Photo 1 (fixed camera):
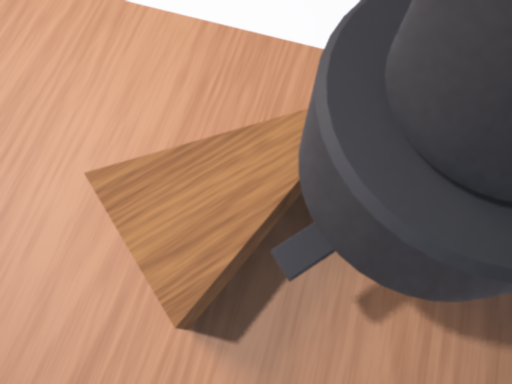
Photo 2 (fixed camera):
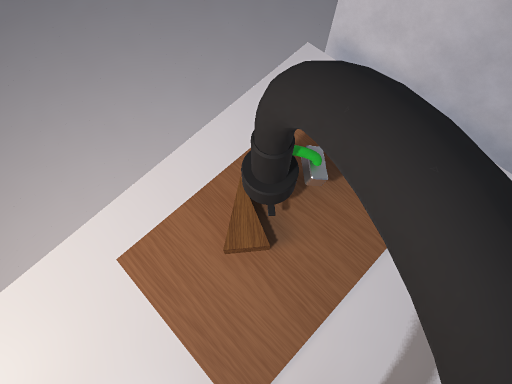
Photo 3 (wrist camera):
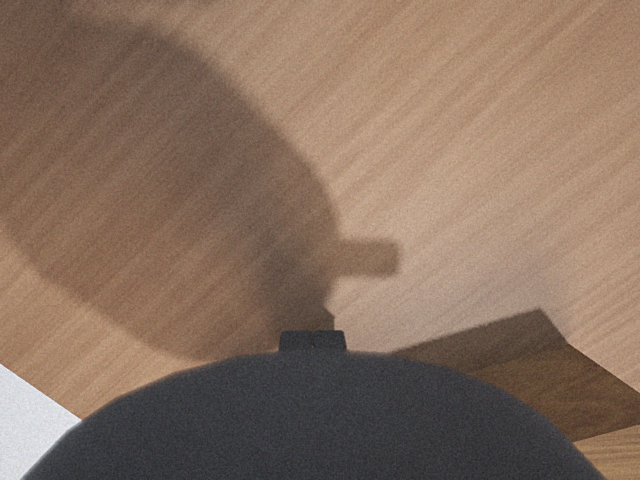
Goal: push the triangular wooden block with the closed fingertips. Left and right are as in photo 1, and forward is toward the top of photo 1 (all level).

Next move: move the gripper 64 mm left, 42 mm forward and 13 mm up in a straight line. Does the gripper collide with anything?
Yes
